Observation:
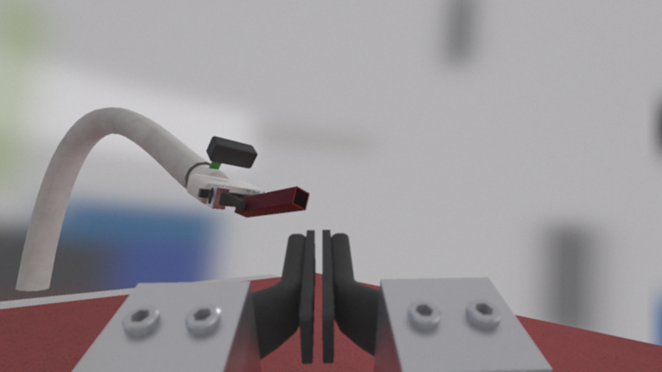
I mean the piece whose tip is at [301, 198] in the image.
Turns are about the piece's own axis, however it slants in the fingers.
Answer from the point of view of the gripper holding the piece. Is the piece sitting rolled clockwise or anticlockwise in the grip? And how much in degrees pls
Anticlockwise, 16°
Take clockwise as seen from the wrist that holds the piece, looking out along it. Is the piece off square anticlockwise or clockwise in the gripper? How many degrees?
Anticlockwise, 16°
